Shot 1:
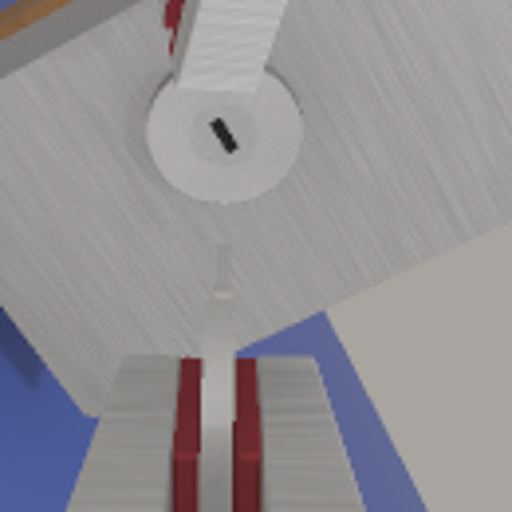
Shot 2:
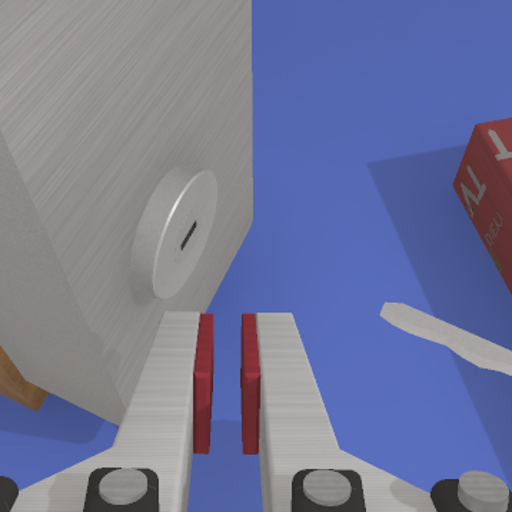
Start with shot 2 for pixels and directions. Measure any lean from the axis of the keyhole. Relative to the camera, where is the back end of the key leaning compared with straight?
Toward the camera
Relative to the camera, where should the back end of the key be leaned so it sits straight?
Away from the camera
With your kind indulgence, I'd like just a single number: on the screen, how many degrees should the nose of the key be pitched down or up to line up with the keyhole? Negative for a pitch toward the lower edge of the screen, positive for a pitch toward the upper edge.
-3°
